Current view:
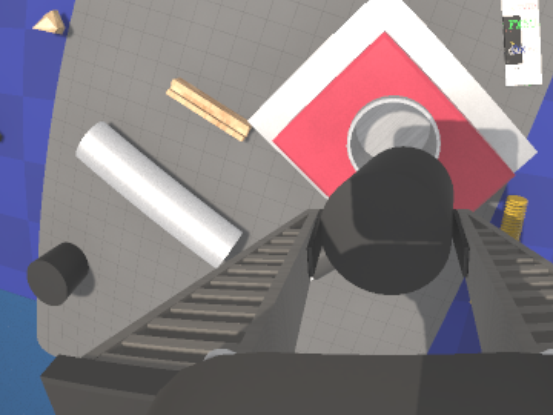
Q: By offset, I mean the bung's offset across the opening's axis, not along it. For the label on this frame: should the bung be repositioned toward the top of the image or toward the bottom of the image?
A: Top

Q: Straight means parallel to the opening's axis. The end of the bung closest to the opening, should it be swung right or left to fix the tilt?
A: It should be swung left.

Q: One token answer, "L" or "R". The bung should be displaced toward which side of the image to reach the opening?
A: L

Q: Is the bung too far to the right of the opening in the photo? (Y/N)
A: Y

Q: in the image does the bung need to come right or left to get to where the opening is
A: left
